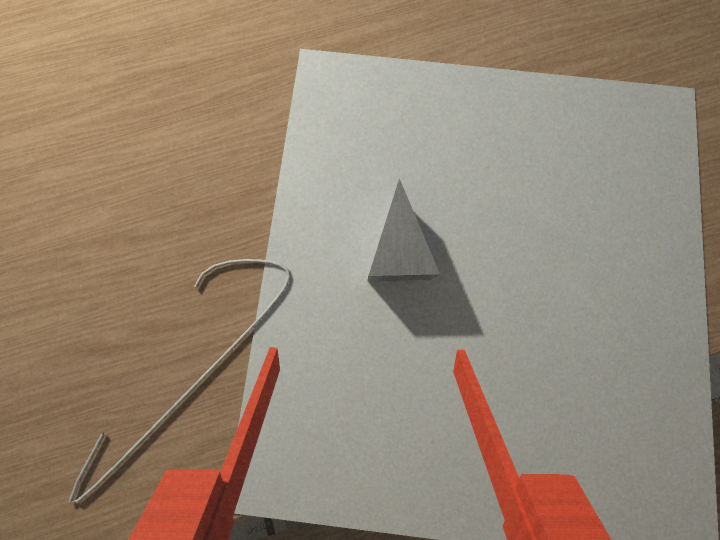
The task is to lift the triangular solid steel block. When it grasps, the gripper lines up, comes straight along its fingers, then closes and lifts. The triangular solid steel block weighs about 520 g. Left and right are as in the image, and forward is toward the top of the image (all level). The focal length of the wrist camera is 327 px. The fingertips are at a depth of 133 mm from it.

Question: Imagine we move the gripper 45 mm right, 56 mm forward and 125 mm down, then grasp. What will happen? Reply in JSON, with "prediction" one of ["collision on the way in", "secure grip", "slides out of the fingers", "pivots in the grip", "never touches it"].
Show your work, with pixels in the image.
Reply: Open fingertips: [375, 270] and [463, 271]
Their height above the table: 12 mm
Way in: a finger hits the triangular solid steel block at [372, 275].
Answer: {"prediction": "collision on the way in"}

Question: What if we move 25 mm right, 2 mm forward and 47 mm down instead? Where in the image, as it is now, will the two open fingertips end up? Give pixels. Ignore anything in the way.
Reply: [345, 343] and [475, 345]

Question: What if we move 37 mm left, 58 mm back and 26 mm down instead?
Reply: [206, 482] and [362, 484]

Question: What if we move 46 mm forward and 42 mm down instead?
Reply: [301, 263] and [428, 265]

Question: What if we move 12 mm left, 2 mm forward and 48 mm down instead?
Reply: [278, 343] and [407, 345]

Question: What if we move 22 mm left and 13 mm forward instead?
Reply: [227, 323] and [400, 326]

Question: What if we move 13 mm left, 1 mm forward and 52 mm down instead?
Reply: [279, 345] and [405, 347]

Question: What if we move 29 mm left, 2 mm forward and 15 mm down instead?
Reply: [223, 348] and [380, 350]

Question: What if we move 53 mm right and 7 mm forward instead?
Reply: [409, 338] and [583, 340]
